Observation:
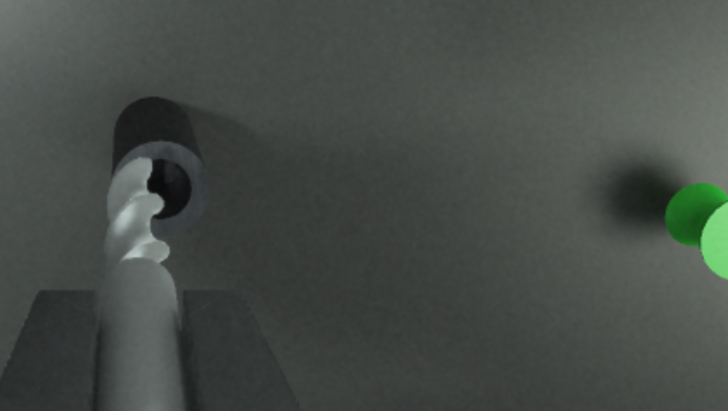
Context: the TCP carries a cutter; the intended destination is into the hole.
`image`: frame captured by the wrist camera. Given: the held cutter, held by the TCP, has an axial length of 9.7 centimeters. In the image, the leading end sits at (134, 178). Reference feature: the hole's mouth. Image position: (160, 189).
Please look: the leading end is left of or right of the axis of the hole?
left
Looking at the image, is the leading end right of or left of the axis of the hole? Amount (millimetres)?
left, 5 mm
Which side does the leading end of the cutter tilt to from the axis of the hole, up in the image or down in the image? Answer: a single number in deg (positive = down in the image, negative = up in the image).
-0.2
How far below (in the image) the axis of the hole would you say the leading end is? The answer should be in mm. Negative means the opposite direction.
-6
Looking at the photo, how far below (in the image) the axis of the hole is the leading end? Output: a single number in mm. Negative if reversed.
-6
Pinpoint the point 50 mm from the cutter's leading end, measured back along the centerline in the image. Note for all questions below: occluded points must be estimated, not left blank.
(137, 279)
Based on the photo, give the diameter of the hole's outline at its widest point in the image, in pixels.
62 px
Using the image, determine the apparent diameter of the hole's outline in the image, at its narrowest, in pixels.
60 px
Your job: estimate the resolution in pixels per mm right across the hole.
5.2
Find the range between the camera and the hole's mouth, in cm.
19.1 cm
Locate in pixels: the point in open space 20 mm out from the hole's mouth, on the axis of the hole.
(164, 220)
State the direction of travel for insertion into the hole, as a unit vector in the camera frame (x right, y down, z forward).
[0.00, -0.20, 0.98]
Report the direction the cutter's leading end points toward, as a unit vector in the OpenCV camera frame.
[0.00, -0.20, 0.98]
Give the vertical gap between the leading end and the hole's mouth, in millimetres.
14 mm
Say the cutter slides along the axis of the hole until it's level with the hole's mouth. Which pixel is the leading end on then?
(133, 159)
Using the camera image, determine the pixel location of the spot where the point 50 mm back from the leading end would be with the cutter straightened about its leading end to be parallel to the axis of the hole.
(138, 278)
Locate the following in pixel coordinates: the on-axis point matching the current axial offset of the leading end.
(163, 210)
